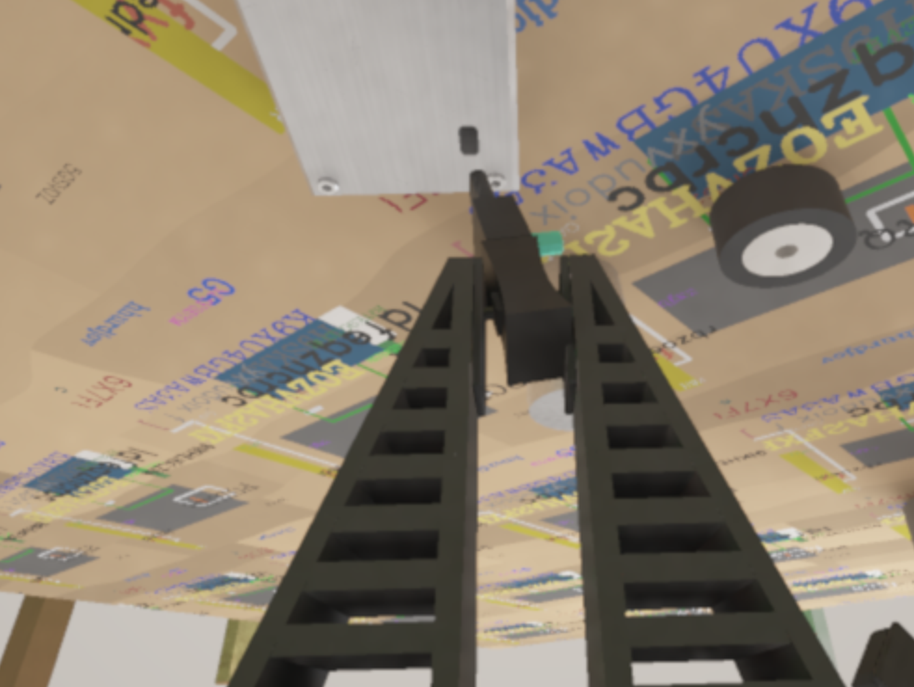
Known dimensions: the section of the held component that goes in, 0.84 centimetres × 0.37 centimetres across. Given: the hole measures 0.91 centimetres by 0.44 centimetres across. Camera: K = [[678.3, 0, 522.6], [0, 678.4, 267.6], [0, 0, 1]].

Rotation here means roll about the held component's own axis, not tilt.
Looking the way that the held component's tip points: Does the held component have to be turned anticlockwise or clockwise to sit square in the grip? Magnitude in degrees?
1° anticlockwise
